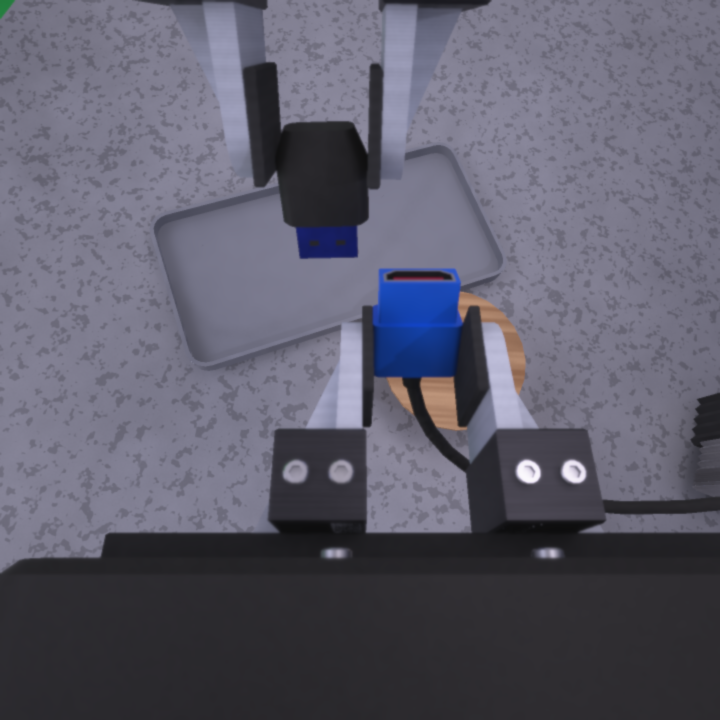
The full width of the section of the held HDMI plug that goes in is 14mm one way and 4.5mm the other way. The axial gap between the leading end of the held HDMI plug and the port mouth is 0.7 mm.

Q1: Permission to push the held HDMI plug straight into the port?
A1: Not yet. Swing the held HDMI plug's rear end 10 degrees farther from the camera, pivoting on its leading end. Shift the held HDMI plug 20.9 mm right and 10.7 mm closer to the camera. Then guide it straight in.
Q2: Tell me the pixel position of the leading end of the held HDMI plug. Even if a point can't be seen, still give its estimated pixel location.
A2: (329, 253)
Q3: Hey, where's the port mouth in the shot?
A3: (418, 275)
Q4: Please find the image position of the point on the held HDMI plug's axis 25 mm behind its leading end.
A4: (320, 148)
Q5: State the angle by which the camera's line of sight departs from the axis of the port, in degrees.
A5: 66 degrees
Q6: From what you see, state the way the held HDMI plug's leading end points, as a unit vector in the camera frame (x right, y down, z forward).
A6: [0.03, 0.73, 0.68]
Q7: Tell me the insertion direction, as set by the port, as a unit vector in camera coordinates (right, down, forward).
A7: [0.00, 0.84, 0.55]
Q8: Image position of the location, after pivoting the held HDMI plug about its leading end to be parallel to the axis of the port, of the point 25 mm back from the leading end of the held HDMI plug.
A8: (325, 143)
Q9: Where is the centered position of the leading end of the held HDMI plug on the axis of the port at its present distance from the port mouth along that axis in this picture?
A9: (418, 272)
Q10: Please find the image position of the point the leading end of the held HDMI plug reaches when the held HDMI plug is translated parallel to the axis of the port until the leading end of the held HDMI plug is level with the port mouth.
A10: (329, 256)
